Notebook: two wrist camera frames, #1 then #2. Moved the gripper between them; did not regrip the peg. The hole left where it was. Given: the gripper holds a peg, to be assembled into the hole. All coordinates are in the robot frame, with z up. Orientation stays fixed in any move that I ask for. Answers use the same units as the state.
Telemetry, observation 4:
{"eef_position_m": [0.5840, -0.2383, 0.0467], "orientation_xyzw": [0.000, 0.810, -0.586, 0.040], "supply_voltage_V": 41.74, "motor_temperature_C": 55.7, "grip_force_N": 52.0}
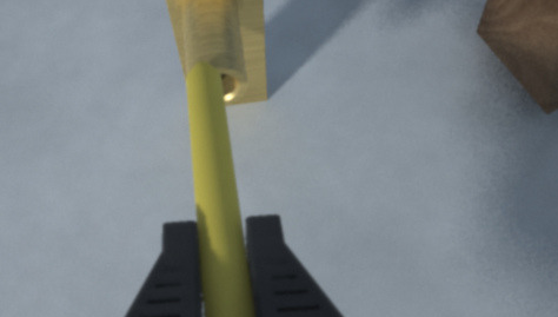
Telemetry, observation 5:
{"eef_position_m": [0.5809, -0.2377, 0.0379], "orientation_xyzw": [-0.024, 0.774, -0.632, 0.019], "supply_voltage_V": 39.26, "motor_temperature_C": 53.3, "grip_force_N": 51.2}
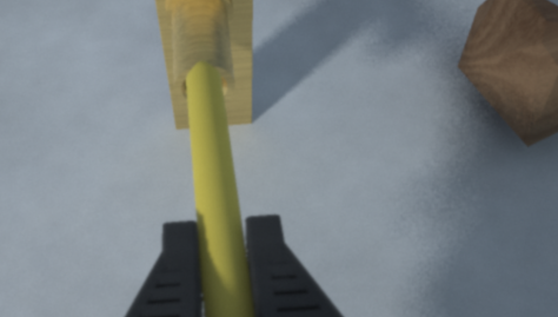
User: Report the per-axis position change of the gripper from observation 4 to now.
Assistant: [-0.0031, 0.0006, -0.0088]
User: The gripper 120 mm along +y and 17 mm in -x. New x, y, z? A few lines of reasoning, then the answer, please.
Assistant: Now at [0.5809, -0.2377, 0.0379]
Move by [-0.0170, 0.1200, 0.0000]
x: 0.5809 - 0.0170 = 0.5639
y: -0.2377 + 0.1200 = -0.1177
z: 0.0379 + 0.0000 = 0.0379
Final answer: [0.5639, -0.1177, 0.0379]
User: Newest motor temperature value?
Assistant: 53.3 C
